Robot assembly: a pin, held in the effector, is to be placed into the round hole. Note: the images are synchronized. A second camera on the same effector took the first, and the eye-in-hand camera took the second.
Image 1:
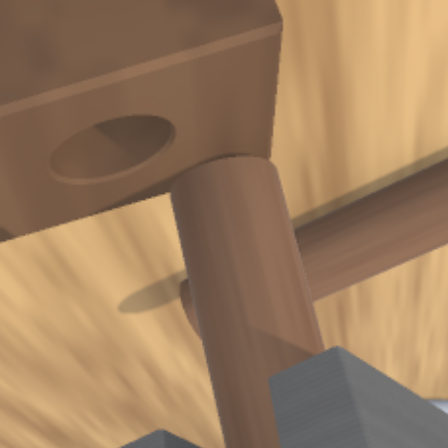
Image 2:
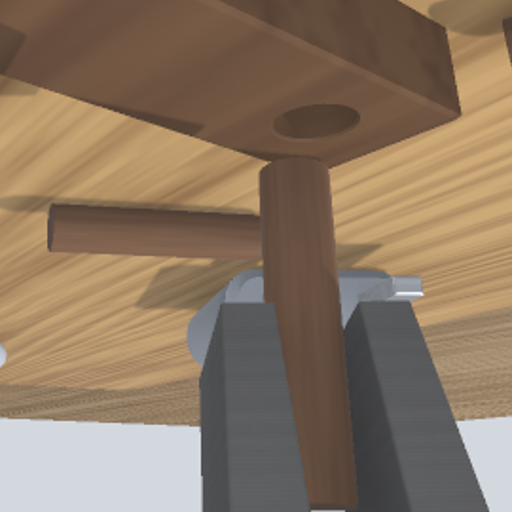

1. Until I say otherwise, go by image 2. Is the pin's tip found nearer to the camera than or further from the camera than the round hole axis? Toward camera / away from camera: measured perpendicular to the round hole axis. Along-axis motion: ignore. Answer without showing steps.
further

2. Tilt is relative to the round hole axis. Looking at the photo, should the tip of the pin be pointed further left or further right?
It should be pointed further left.

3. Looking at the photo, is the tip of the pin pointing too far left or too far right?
It's pointing too far right.

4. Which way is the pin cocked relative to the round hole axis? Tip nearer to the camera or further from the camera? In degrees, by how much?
further, 6 degrees

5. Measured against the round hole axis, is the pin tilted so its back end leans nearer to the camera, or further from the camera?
nearer

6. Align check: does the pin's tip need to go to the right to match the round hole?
yes

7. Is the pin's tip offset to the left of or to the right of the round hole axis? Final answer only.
left
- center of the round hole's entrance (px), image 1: (111, 151)
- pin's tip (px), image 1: (223, 183)
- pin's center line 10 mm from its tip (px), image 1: (252, 304)
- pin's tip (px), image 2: (293, 174)
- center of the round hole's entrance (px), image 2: (314, 123)
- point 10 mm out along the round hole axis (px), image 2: (325, 213)
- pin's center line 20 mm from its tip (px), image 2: (304, 336)
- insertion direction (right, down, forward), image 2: [-0.02, -0.94, 0.34]
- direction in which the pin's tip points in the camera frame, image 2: [0.03, -0.90, 0.43]
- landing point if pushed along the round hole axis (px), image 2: (293, 169)
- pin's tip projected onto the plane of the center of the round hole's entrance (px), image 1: (220, 176)
